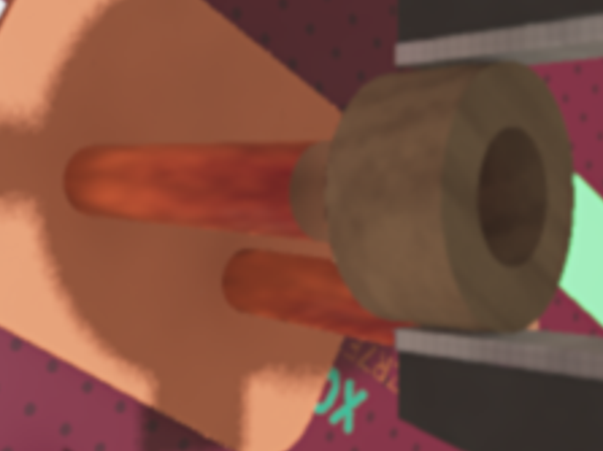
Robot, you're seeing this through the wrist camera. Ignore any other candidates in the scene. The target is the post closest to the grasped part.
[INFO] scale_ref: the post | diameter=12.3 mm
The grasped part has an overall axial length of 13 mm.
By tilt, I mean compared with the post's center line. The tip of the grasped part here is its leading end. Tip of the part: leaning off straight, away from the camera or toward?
Toward
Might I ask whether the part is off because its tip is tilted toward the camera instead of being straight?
Yes
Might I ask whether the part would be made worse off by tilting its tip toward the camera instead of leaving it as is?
Yes
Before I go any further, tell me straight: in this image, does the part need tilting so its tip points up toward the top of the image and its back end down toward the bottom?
Yes
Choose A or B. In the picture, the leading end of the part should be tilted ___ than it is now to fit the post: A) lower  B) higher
B
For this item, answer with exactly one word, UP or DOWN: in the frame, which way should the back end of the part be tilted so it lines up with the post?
DOWN
